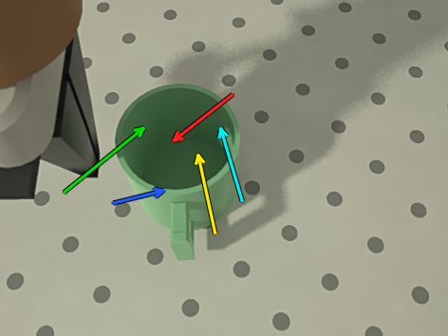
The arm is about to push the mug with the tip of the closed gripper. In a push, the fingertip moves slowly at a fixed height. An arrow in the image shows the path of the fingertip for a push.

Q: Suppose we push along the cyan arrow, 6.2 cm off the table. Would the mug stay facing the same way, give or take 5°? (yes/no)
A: no
